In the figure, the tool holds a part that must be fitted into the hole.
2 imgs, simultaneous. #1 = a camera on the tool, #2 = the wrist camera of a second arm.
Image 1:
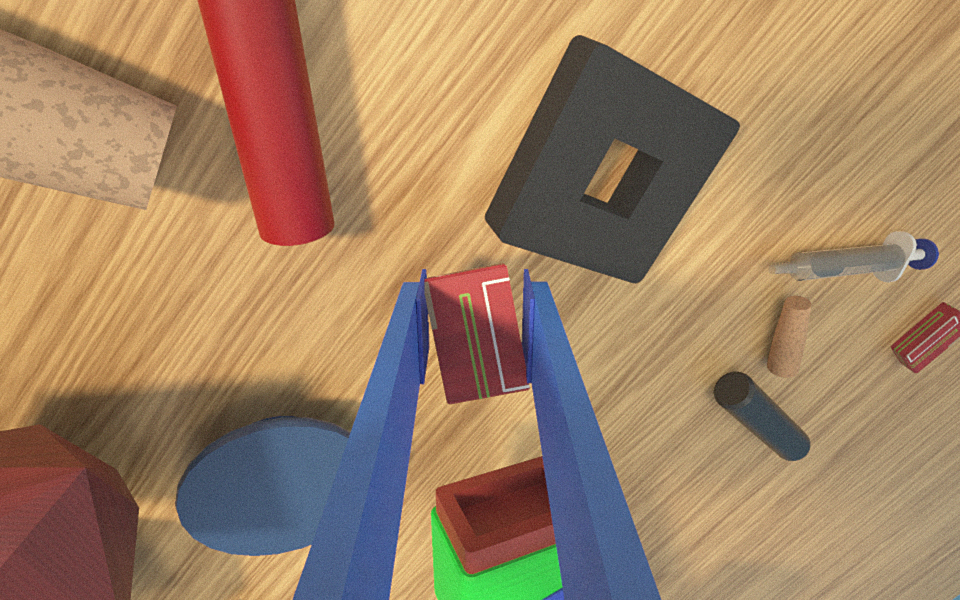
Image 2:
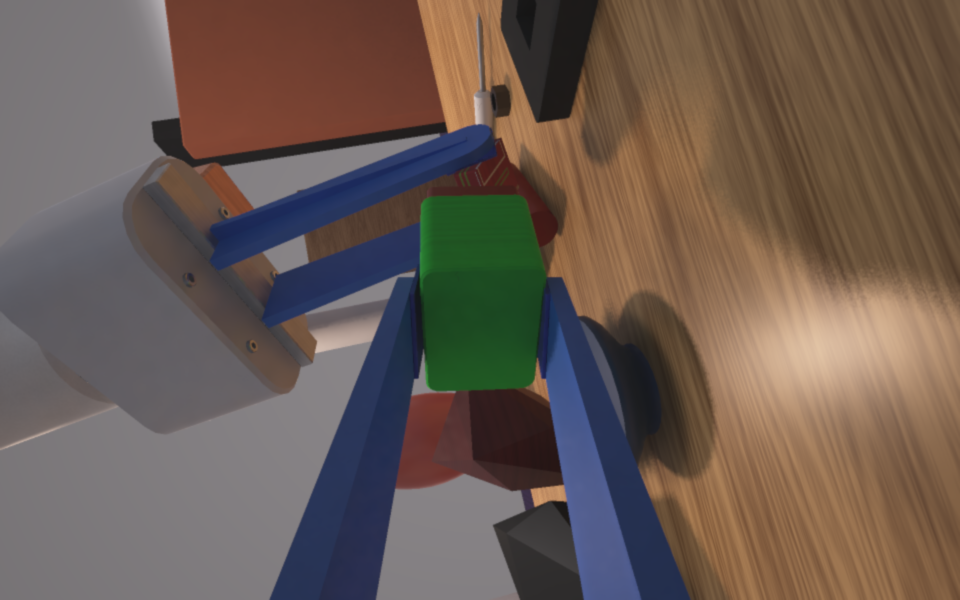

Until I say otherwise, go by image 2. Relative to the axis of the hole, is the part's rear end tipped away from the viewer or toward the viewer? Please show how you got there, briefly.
Tip at (475, 200)
20 mm back along its center line: (492, 175)
If it were straight, that would be at (471, 171)
The difference has a component of 4.6 px away from the viewer
At about 2.6 px/mm, that's 4.6 / 2.6 = 1.8 mm
Its rear end leans asin(1.8 / 20) = 5° that way, so its tip points toward the viewer
=> away
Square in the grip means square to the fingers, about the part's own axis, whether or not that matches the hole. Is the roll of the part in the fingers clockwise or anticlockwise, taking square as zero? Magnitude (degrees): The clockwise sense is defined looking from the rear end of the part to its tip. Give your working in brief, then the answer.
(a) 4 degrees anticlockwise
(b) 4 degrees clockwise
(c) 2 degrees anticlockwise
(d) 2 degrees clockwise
Across its tip, its midline runs from (465, 174) to (485, 224)
Square in the fingers, that would run from (465, 174) to (484, 224)
So it's rolled about 2° clockwise
=> d
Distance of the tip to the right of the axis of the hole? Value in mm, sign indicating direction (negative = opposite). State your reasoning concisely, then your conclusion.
Tip at (475, 200), hole at (472, 242)
Gap along the axis ≈ 32.0 mm
Pushed straight in, it lands at (482, 257)
Its miss has a component of 8.8 px to the right
Scale that way ≈ 3.6 px/mm
Offset = 8.8 / 3.6 = 2.4 mm
=> 2.4
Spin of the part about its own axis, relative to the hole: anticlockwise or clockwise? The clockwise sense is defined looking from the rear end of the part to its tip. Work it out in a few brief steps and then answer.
Across its tip, its midline runs from (465, 174) to (485, 224)
Matched to the hole, that would run from (475, 174) to (474, 224)
So it's rolled about 23° clockwise
=> clockwise
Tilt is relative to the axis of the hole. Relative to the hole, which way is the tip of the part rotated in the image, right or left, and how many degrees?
Left, 21 degrees
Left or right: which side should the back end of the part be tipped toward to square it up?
Left
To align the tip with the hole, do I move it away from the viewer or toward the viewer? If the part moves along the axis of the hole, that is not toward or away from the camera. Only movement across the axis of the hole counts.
toward
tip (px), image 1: (488, 393)
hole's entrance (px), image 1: (511, 499)
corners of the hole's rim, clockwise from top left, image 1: (452, 493), (541, 466), (571, 504), (476, 536)
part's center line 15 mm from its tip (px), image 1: (476, 331)
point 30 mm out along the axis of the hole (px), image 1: (514, 402)
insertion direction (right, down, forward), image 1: [0.00, 0.91, 0.42]
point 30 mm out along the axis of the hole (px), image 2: (466, 189)
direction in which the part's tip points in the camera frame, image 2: [-0.30, 0.56, -0.77]
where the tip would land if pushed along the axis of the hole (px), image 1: (488, 497)
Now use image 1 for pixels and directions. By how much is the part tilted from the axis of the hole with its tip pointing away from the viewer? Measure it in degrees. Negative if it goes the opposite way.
-18
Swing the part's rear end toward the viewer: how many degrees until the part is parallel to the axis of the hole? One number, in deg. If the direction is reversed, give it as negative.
18
